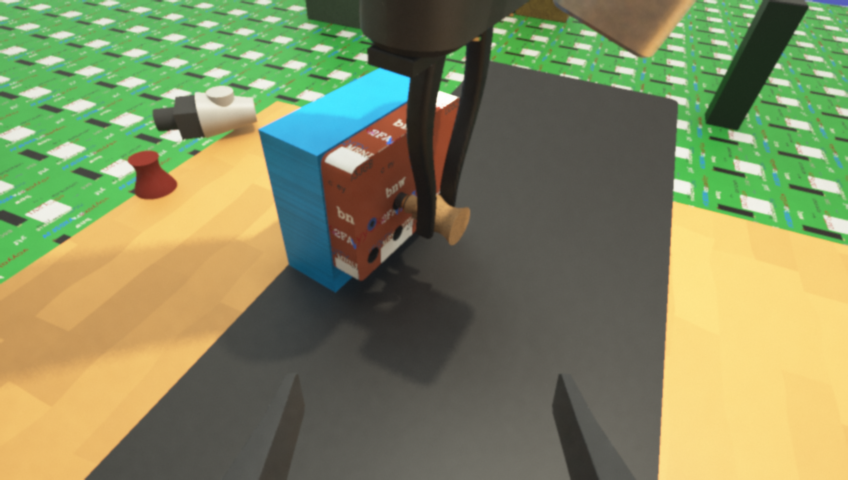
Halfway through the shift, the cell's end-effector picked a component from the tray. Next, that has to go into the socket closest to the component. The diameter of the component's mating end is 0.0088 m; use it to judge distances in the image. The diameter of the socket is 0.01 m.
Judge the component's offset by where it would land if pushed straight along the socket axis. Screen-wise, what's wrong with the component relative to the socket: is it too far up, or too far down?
It's too far up on the screen.
